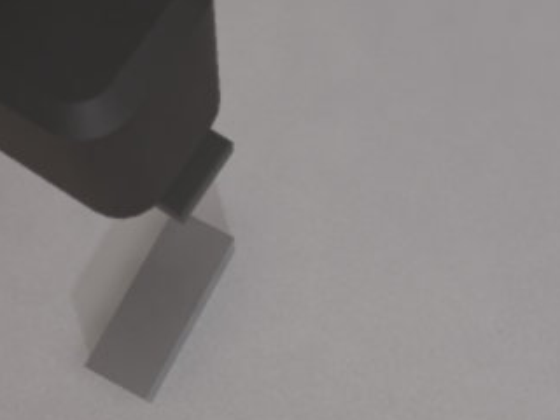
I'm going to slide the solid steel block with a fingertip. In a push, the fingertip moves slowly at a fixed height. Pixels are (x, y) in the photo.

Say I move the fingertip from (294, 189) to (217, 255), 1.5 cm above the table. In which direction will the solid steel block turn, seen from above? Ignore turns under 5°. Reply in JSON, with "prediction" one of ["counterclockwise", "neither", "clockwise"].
{"prediction": "neither"}
